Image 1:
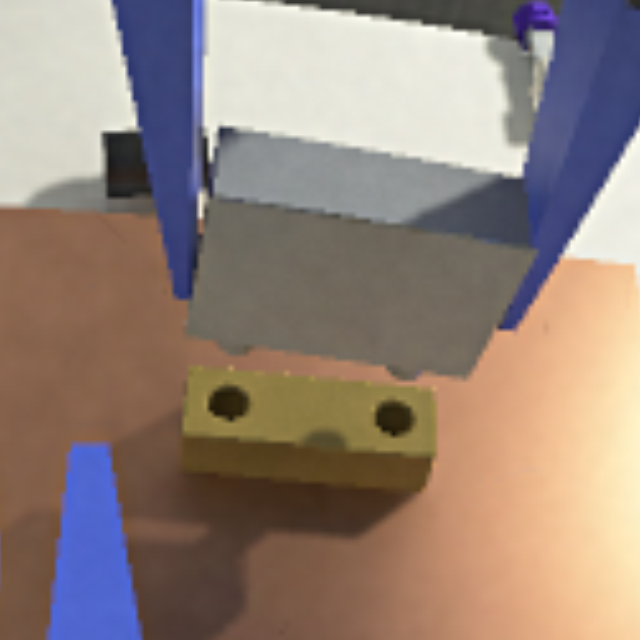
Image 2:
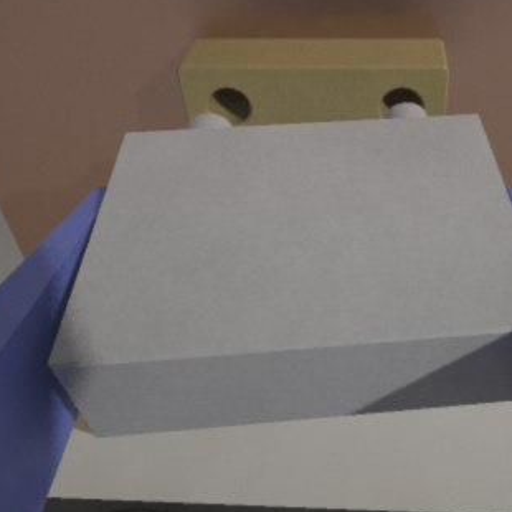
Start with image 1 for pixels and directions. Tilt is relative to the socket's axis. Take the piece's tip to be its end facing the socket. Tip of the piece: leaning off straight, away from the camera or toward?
Away
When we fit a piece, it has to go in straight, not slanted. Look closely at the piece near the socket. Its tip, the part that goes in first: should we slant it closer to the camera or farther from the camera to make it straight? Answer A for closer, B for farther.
A
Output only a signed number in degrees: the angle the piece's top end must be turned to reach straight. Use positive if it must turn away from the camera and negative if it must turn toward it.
5
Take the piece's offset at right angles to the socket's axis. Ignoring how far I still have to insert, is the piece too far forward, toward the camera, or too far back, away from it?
It's too far back.
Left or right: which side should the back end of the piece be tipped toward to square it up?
Left
